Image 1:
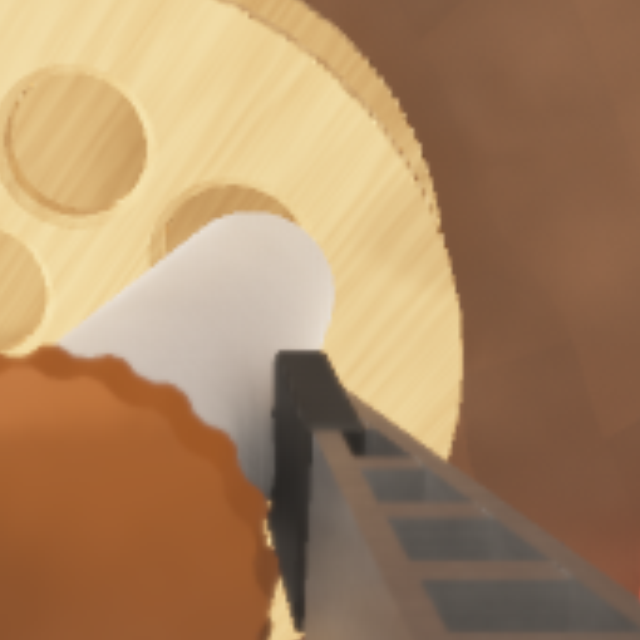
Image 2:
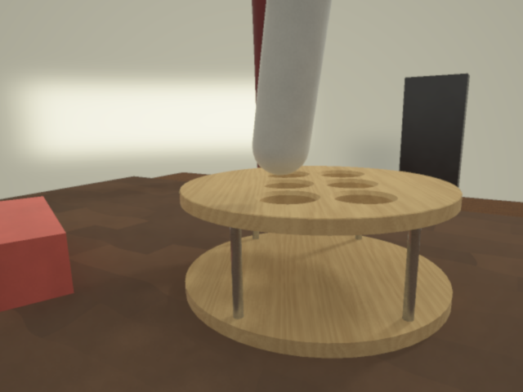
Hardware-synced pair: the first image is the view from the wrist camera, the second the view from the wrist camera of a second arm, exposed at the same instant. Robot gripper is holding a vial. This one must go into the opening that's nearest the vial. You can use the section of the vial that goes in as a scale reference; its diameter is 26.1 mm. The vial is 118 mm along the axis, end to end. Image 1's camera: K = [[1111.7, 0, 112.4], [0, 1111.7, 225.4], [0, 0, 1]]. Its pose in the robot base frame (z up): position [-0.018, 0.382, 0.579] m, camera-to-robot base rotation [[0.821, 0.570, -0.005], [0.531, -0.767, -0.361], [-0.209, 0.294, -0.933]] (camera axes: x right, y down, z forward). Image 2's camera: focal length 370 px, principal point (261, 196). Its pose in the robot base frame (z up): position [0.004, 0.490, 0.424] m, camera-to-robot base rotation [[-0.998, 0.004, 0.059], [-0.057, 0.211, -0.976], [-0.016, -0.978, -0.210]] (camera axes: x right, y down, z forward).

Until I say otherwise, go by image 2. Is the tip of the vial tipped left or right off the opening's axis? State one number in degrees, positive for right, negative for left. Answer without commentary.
-7.5
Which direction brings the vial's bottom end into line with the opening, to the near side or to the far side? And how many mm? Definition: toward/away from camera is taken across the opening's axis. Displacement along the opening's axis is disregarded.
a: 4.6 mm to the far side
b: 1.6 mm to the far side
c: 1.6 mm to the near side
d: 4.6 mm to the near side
a
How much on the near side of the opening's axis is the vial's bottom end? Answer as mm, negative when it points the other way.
4.6
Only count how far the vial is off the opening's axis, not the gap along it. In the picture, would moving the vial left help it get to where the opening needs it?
No
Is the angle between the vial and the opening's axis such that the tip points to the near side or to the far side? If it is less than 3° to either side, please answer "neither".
Far side
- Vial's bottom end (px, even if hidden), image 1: (262, 277)
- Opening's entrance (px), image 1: (232, 259)
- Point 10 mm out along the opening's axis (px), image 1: (226, 278)
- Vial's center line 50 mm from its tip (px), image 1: (210, 350)
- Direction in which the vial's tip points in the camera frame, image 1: [0.26, -0.14, 0.95]
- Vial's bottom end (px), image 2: (277, 173)
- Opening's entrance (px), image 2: (287, 196)
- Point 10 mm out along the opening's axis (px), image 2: (287, 176)
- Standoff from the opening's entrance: 11.9 mm
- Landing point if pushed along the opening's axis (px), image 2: (277, 198)
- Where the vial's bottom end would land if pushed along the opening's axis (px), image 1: (268, 255)
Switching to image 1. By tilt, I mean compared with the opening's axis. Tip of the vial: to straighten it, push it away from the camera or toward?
Toward
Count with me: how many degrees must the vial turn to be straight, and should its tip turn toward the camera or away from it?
7.6 degrees, toward the camera.
